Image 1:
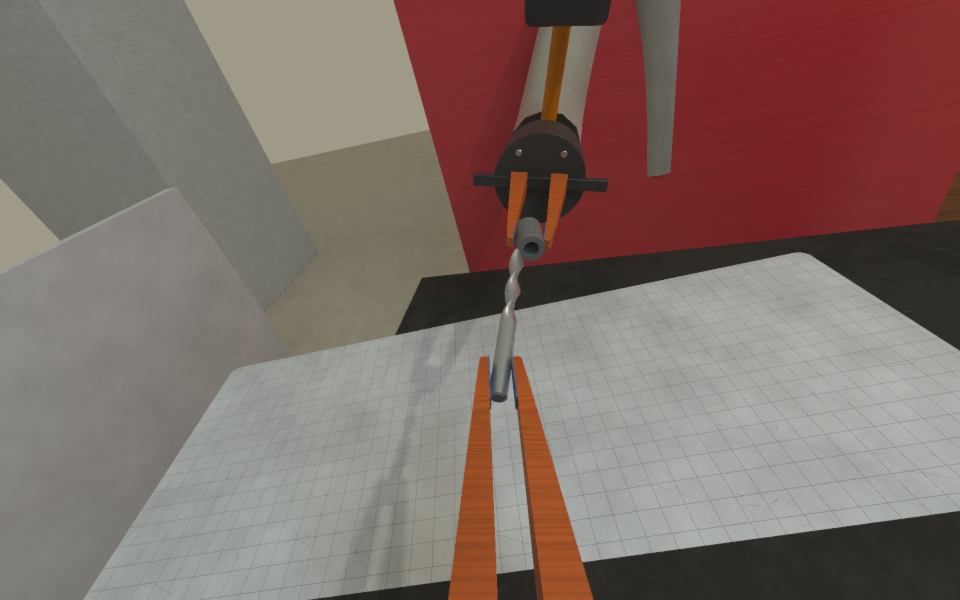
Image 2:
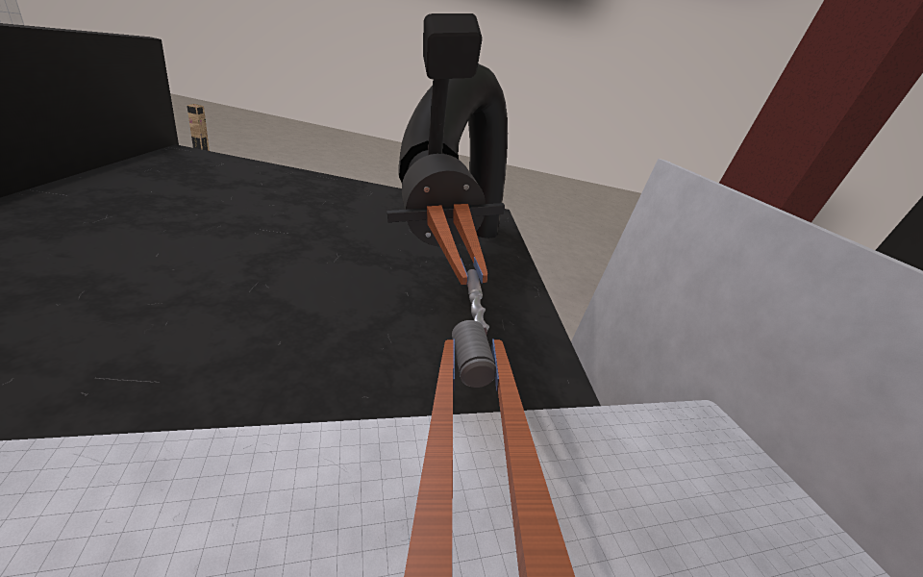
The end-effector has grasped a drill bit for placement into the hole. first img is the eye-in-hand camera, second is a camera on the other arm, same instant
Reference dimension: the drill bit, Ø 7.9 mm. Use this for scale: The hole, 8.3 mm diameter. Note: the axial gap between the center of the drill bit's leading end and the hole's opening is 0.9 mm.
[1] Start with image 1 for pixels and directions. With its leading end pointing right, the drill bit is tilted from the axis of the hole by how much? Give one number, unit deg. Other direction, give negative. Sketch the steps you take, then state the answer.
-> Leading end at [517, 254]
50 mm back along its center line: [507, 326]
If it were straight, that would be at [522, 308]
The difference has a component of 17.7 px left
At about 2.23 px/mm, that's 17.7 / 2.23 = 7.9 mm
Its back end leans asin(7.9 / 50) = 9° that way, so its leading end points right
=> +9

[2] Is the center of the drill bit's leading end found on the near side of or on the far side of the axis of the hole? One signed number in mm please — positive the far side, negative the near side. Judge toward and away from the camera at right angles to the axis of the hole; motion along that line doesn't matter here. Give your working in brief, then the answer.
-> Image 1: leading end at [517, 254], hole at [531, 248]
Image 2: leading end at [482, 334], hole at [468, 332]
Let g be the gap along the axis, d the offset away from image 1's camera, and s the offset to the right in image 1
s ≈ -7.5 mm
In image 1 it looks 1.6 mm out along the axis: 0.47 g + 0.88 d + 0.03 s = 1.6
In image 2 it looks -2.6 mm out along the axis: 0.67 g - 0.69 d + 0.27 s = -2.6
Solving: g = 0.8 mm, d = 1.6 mm
=> +1.6

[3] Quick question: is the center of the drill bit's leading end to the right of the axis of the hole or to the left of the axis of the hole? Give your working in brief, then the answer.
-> Leading end at [517, 254], hole at [531, 248]
Gap along the axis ≈ 0.9 mm
Pushed straight in, it lands at [517, 253]
Its miss has a component of 13.9 px left
Scale that way ≈ 1.85 px/mm
Offset = 13.9 / 1.85 = 7.5 mm
=> left

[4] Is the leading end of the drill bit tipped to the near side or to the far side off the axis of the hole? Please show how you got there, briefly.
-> If it were straight, the drill bit would be seen about 29° from end-on
It's seen about 42° from end-on
Its back end leans 42 - 29 = 13° to the far side, so its leading end points to the near side
=> near side
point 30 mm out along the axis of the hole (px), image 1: [535, 278]
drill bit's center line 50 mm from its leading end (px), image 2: [475, 294]
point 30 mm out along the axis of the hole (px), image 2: [458, 295]
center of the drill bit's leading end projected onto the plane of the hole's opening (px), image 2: [483, 336]

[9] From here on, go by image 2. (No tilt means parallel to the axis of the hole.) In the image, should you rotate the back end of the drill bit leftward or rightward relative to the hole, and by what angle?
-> Leftward, 4°

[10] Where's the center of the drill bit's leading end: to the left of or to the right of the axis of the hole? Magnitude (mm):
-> right, 6.2 mm

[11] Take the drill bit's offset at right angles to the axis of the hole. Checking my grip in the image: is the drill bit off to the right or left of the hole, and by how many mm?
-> Right, 6.2 mm
